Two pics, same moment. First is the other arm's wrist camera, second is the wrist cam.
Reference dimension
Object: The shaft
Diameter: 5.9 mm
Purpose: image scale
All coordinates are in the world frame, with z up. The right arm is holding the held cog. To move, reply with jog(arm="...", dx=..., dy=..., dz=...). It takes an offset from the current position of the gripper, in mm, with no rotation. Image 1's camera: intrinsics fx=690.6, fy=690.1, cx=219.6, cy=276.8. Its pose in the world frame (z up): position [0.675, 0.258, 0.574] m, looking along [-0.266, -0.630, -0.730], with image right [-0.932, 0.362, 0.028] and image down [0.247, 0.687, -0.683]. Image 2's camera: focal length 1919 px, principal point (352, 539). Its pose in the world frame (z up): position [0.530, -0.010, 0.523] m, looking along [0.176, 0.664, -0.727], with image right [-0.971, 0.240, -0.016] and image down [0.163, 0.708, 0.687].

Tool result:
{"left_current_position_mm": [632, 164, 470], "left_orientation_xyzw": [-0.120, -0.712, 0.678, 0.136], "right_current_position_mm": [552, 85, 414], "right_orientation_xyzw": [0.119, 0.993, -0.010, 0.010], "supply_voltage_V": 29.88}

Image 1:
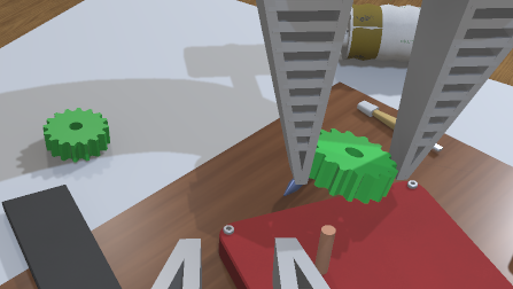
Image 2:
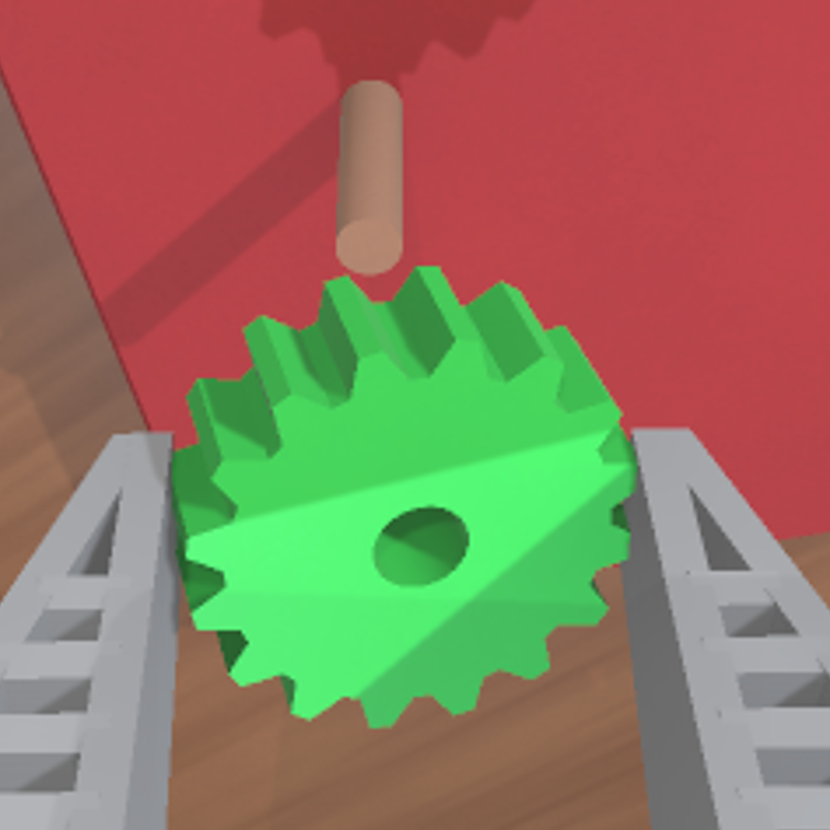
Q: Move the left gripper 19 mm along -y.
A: jog(arm="left", dx=0, dy=-19, dz=0)
